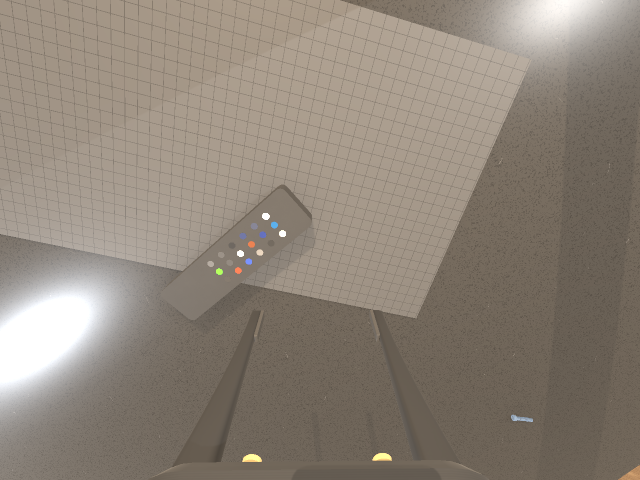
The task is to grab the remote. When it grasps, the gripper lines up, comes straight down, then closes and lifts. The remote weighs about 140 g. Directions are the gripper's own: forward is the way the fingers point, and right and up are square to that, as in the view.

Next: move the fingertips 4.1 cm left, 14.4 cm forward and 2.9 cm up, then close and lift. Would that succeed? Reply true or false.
false

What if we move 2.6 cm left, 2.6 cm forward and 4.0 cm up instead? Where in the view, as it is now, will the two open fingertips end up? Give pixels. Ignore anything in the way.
(222, 231) and (322, 231)

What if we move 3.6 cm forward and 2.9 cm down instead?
(275, 316) and (358, 315)

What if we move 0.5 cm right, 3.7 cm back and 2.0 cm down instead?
(264, 396) and (389, 395)

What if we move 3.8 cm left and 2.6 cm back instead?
(175, 347) and (298, 346)
